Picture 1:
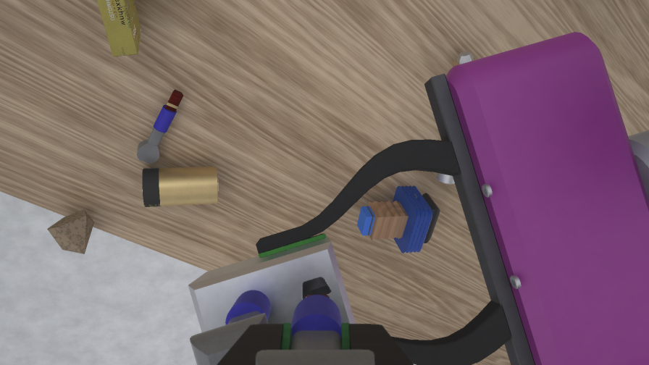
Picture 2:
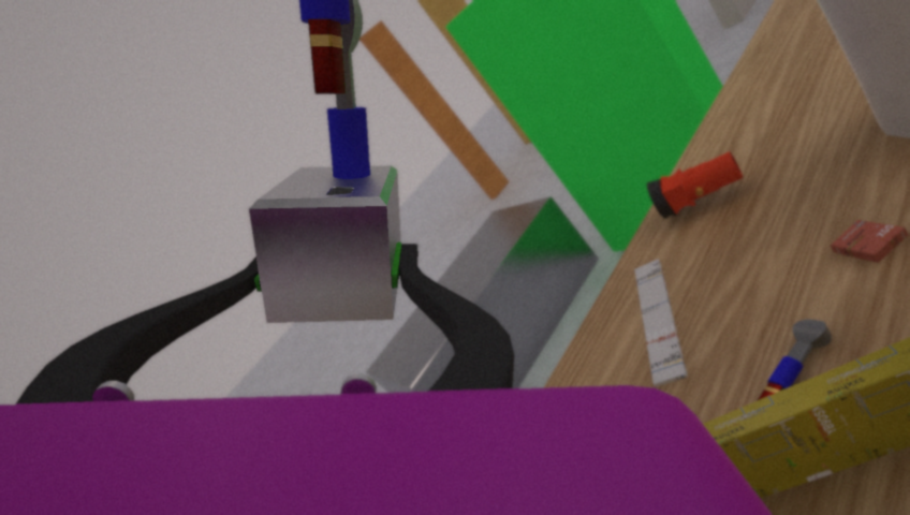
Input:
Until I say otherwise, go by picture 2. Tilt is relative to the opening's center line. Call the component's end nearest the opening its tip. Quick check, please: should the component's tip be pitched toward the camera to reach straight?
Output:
No

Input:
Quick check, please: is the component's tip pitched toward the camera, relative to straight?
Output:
Yes
